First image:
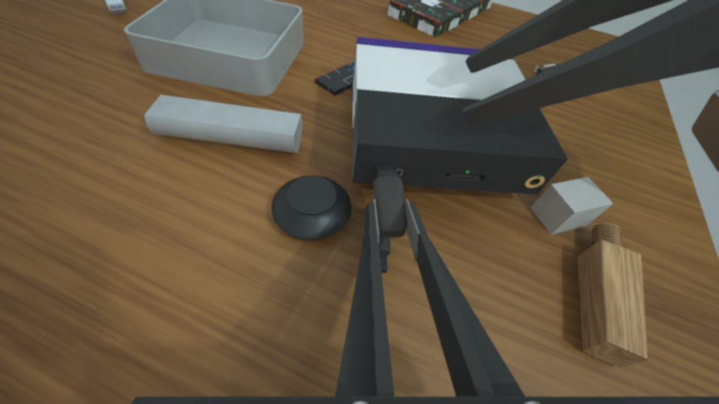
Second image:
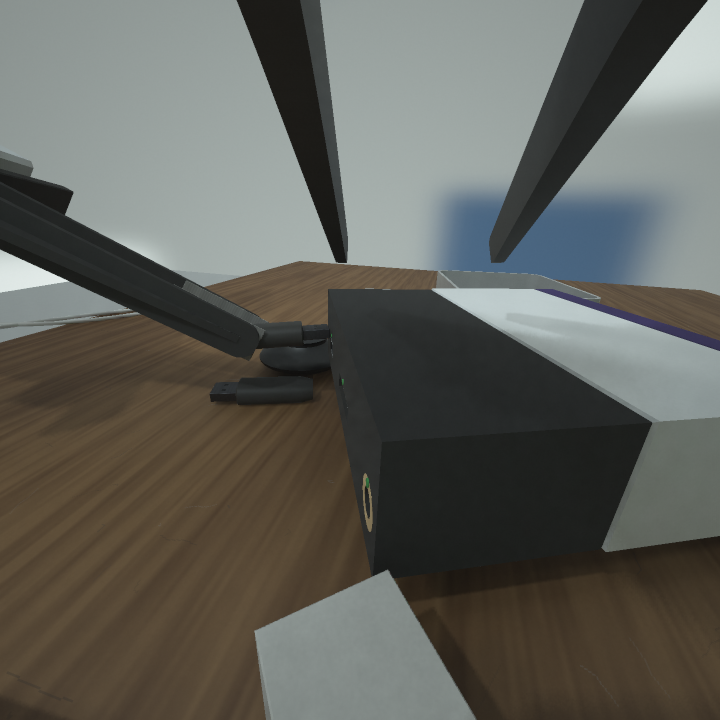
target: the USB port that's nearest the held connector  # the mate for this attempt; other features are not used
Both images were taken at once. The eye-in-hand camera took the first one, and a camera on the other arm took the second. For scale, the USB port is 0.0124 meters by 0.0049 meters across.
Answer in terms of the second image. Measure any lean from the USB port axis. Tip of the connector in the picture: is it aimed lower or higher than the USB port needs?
higher
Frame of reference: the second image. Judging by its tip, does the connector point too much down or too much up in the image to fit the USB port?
up
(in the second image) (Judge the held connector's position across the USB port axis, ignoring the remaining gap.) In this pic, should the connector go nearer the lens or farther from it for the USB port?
Nearer
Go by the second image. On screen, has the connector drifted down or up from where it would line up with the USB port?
Up
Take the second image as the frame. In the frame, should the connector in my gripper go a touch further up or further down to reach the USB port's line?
down
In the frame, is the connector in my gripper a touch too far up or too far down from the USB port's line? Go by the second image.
up
